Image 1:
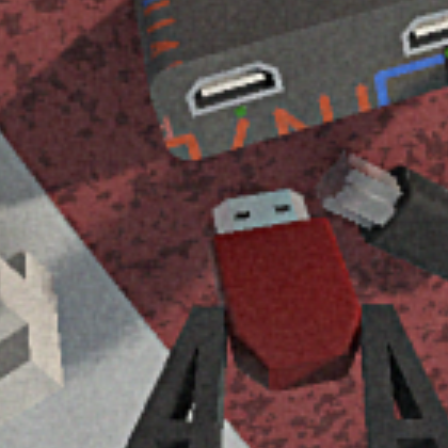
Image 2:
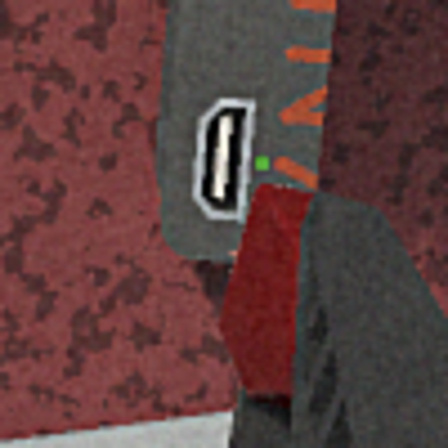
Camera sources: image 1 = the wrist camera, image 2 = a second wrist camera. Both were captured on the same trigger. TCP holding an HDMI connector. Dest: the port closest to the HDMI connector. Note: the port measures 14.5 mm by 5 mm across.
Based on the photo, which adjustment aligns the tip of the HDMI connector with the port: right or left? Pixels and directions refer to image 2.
left

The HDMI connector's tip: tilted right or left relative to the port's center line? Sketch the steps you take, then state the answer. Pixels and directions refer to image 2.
Tip at [259, 239]
20 mm back along its center line: [293, 298]
If it were straight, that would be at [276, 297]
The difference has a component of 16.5 px right
At about 9.58 px/mm, that's 16.5 / 9.58 = 1.7 mm
Its rear end leans asin(1.7 / 20) = 5° that way, so its tip points left
Final answer: left

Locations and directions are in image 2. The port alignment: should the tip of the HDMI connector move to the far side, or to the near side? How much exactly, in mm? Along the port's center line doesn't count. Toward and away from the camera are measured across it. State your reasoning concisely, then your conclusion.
Image 2: tip at [259, 239], port at [222, 159]
Image 1: tip at [257, 203], port at [233, 87]
Let g be the gap along the axis, d the offset away from image 2's camera, and s the offset to the right in image 2
s ≈ 1.7 mm
In image 2 it looks 10.0 mm out along the axis: 0.27 g + 0.96 d - 0.01 s = 10.0
In image 1 it looks 18.3 mm out along the axis: 0.56 g + 0.27 d + 0.78 s = 18.3
Solving: g = 29.2 mm, d = 2.2 mm
Final answer: near side, 2.2 mm

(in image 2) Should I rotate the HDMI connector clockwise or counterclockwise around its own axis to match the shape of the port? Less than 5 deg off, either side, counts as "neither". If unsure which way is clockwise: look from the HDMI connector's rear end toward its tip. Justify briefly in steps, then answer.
Across its tip, its midline runs from [240, 235] to [277, 243]
Matched to the port, that would run from [240, 238] to [277, 240]
So it's rolled about 10° clockwise
Final answer: counterclockwise
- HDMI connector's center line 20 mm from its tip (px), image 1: [285, 299]
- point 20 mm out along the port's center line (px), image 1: [253, 154]
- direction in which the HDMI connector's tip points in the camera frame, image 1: [-0.34, -0.66, 0.67]
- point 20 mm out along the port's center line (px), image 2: [233, 201]
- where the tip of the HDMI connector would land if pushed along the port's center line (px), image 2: [239, 172]
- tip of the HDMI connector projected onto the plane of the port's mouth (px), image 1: [227, 100]

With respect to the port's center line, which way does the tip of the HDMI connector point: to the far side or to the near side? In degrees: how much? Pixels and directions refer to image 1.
near side, 5 deg

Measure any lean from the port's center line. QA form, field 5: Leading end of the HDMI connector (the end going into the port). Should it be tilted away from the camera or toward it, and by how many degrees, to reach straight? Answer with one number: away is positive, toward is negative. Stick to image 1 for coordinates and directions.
5°

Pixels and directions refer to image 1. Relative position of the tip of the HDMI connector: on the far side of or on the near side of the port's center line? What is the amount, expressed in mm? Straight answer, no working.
far side, 2.4 mm
